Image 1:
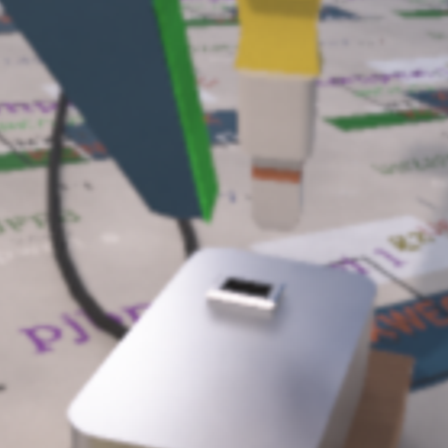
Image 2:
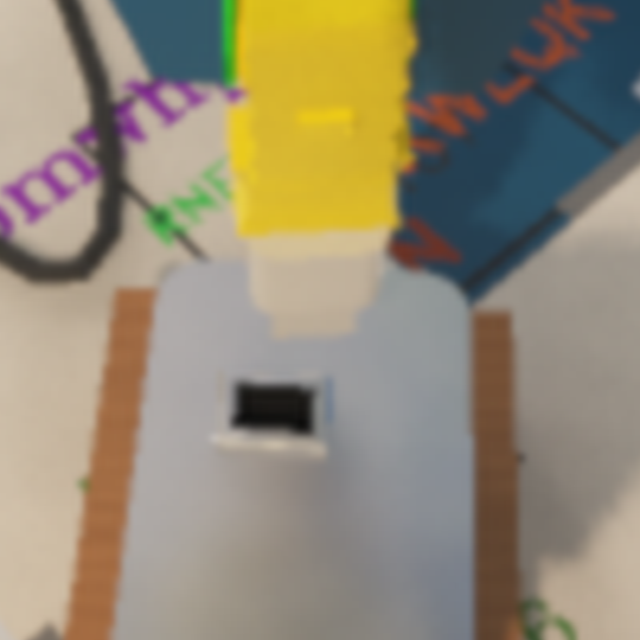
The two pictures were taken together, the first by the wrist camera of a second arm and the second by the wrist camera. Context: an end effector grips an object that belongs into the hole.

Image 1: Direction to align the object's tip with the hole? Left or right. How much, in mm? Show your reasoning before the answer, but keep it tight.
Tip at (277, 225), hole at (246, 287)
Gap along the axis ≈ 11.5 mm
Pushed straight in, it lands at (272, 279)
Its miss has a component of 25.2 px right
Scale that way ≈ 5.15 px/mm
Offset = 25.2 / 5.15 = 4.9 mm
=> 4.9 mm left
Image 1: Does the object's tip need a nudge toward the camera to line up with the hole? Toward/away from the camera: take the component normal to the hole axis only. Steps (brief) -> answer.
Image 1: tip at (277, 225), hole at (246, 287)
Image 2: tip at (311, 320), hole at (273, 407)
Let g be the gap along the axis, d the offset away from image 1's camera, and s the offset to the right in image 1
s ≈ 4.9 mm
In image 1 it looks 12.3 mm out along the axis: 0.89 g + 0.45 d - 0.01 s = 12.3
In image 2 it looks 10.0 mm out along the axis: 0.45 g + 0.88 d + 0.17 s = 10.0
Solving: g = 11.6 mm, d = 4.5 mm
=> Yes
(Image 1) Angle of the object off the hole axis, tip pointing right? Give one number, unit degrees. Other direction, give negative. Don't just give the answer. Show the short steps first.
Tip at (277, 225)
30 mm back along its center line: (278, 78)
If it were straight, that would be at (289, 67)
The difference has a component of 9.9 px left
At about 5.79 px/mm, that's 9.9 / 5.79 = 1.7 mm
Its top leans asin(1.7 / 30) = 3° that way, so its tip points right
=> 3
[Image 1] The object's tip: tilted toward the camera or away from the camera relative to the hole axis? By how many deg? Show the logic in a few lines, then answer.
If it were straight, the object would be seen about 67° from end-on
It's seen about 56° from end-on
Its top leans 67 - 56 = 11° toward the camera, so its tip points away from the camera
=> 11° away
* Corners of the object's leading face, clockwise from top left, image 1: (263, 218), (293, 221), (291, 232), (260, 229)
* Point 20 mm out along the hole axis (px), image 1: (253, 190)
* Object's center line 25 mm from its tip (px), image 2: (314, 234)
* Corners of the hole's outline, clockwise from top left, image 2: (235, 381), (315, 386), (313, 435), (230, 429)
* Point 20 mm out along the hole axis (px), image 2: (276, 322)
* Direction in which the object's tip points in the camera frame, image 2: [0.07, 0.35, 0.93]
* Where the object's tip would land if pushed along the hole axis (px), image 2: (307, 368)
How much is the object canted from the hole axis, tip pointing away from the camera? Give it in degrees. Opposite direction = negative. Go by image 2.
11
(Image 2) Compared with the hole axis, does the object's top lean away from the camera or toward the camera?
Toward
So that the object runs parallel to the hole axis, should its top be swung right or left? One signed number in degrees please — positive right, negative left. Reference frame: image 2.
1
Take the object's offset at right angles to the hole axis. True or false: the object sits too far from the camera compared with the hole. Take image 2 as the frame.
True
